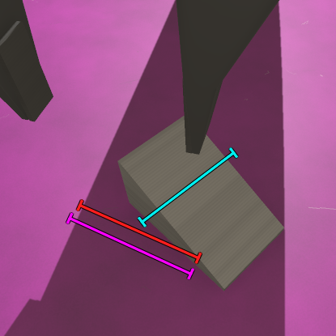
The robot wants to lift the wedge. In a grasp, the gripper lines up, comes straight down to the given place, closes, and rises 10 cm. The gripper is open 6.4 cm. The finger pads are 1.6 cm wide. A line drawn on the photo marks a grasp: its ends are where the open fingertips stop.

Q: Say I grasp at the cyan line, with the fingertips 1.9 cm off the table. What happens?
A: It's held firmly, and lifts cleanly.
